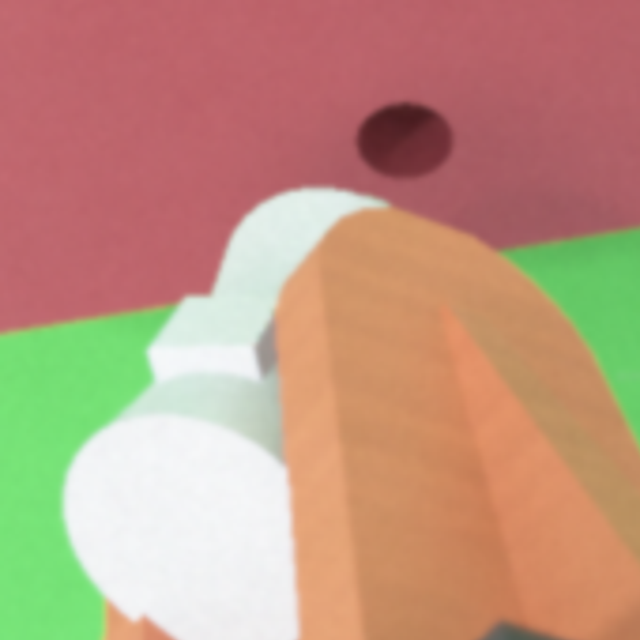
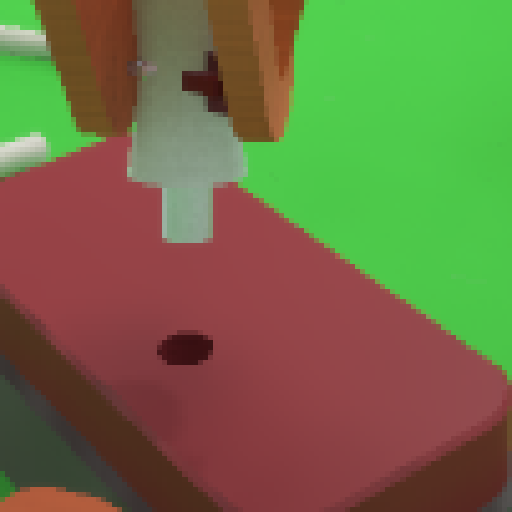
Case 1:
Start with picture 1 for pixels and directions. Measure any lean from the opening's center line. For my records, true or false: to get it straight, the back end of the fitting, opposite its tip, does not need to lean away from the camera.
False
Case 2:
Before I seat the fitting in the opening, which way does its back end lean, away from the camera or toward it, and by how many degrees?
Toward the camera, by 11 degrees.
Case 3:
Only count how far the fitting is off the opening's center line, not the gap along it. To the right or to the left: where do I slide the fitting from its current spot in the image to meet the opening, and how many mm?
To the right, 3.1 mm
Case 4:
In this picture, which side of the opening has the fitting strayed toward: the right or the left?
It has strayed toward the left.
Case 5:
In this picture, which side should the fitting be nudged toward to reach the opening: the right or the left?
It should be nudged toward the right.
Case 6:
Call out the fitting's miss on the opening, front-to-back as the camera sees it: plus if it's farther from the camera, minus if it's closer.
-2.9 mm
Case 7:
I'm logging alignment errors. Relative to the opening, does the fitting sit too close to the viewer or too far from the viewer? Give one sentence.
It sits too close to the viewer.
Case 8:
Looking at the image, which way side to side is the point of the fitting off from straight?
Right
